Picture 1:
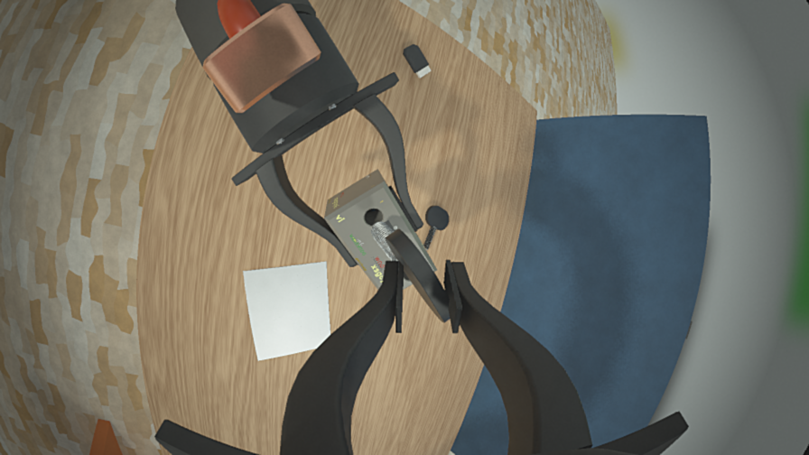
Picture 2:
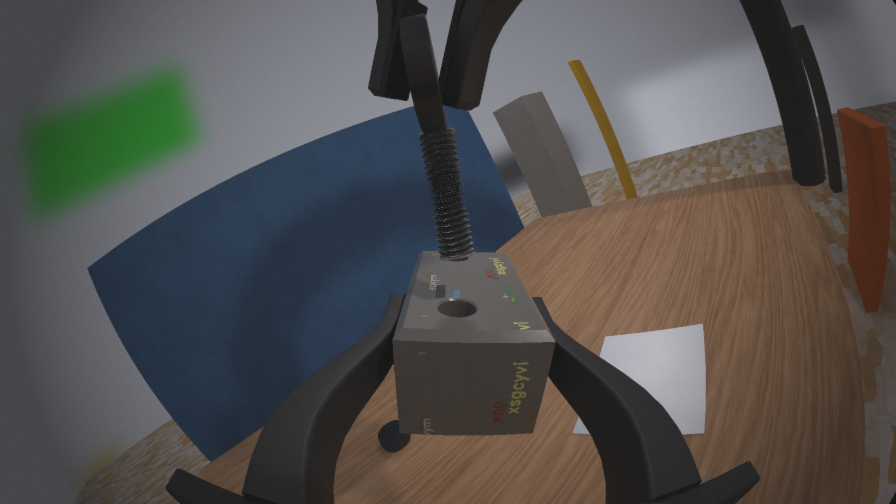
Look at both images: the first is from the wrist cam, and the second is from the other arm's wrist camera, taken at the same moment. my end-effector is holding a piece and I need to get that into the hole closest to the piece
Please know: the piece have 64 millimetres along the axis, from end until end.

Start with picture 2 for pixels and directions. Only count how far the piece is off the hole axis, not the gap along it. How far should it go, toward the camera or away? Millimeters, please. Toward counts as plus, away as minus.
+2.3 mm
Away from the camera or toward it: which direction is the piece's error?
Away from the camera.
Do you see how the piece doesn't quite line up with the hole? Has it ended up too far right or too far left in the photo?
It's ended up too far left.
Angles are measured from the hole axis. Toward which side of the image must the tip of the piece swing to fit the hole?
Left
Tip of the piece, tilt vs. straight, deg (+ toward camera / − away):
7°
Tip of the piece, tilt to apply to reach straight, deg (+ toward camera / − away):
-7°
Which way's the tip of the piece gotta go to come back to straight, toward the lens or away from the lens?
Away
